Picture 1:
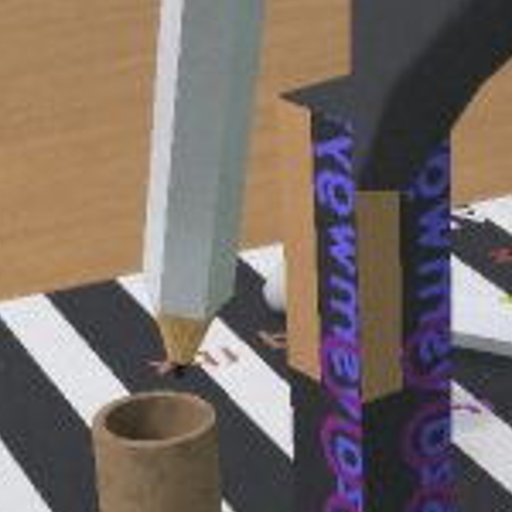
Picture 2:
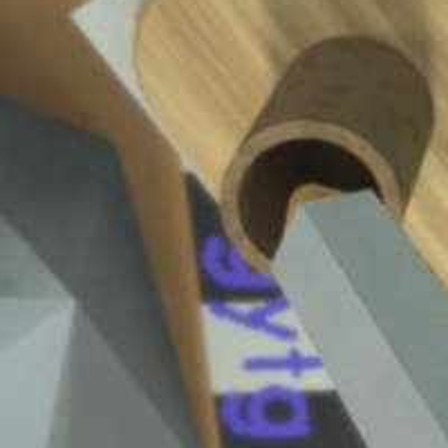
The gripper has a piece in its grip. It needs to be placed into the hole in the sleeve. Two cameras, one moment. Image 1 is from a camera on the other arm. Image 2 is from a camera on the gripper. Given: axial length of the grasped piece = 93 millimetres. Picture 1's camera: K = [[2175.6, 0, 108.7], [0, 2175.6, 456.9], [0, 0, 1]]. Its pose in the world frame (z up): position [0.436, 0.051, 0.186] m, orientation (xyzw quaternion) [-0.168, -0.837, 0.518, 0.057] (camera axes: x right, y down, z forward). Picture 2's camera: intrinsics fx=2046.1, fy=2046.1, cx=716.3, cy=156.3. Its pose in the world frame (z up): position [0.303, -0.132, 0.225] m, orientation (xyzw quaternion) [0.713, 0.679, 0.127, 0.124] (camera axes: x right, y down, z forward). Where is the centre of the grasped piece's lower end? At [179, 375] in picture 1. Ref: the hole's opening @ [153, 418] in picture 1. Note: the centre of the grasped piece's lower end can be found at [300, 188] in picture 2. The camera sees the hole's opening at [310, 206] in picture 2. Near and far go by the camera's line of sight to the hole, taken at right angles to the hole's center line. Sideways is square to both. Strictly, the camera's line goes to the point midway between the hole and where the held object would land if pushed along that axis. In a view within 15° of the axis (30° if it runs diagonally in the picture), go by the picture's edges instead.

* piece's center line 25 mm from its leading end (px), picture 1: [194, 214]
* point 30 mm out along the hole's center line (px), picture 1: [134, 175]
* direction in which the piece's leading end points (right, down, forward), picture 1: [-0.04, 0.66, 0.75]
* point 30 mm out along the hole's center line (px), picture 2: [231, 375]
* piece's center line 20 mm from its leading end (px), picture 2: [362, 285]
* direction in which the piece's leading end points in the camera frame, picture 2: [-0.39, -0.32, 0.86]
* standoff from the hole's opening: 4.9 mm
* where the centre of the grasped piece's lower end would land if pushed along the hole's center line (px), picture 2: [311, 166]
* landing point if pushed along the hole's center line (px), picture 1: [182, 413]

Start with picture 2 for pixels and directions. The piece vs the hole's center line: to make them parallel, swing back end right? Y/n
no

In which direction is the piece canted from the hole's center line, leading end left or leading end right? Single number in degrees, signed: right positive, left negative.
-20

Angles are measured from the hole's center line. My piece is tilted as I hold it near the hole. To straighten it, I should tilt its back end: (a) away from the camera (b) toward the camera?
a

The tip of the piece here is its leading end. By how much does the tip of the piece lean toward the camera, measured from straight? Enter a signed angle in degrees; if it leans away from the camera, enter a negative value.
-11°

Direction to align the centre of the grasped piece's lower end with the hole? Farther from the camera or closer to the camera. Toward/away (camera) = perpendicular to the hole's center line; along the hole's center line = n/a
farther

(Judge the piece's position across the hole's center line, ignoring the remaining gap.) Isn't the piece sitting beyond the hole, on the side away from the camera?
No

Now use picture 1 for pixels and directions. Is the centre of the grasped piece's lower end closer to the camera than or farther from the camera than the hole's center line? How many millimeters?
0.7 mm farther

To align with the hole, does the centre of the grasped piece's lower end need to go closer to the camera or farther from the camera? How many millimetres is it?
0.7 mm closer
